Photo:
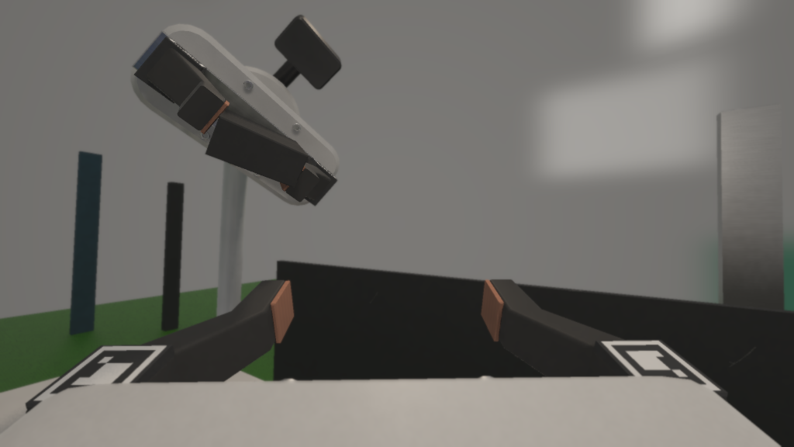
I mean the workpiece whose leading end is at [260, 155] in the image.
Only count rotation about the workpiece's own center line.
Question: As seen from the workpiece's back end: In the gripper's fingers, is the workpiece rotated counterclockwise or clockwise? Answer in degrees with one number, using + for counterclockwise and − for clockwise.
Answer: -16.3
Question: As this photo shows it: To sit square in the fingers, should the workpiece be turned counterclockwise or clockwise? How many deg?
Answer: 16.3° clockwise
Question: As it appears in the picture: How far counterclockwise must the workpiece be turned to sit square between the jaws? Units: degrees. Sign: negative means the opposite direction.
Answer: -16.3
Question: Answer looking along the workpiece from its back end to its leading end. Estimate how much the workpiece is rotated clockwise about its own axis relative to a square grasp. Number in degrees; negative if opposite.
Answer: +16.3
